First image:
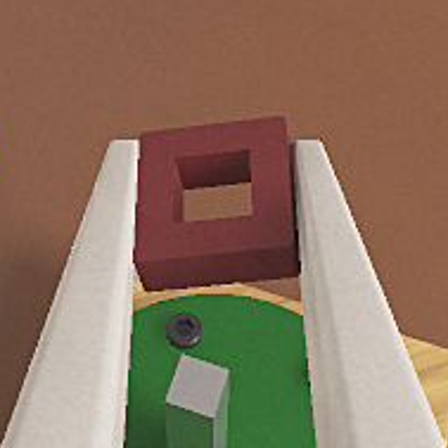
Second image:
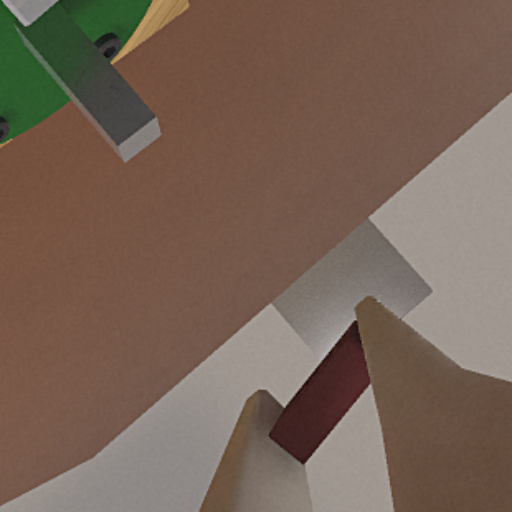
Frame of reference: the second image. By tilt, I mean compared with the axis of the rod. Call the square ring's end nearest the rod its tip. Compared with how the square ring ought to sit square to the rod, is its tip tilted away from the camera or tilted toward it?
Toward it
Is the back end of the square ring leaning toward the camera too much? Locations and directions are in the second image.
No
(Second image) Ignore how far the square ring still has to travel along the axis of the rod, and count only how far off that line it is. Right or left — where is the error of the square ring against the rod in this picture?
Left
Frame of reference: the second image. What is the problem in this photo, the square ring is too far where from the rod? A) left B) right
A
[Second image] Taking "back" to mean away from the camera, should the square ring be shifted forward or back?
forward
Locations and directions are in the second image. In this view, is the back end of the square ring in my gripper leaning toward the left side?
No
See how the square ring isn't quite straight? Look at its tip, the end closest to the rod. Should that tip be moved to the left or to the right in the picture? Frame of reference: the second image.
Right
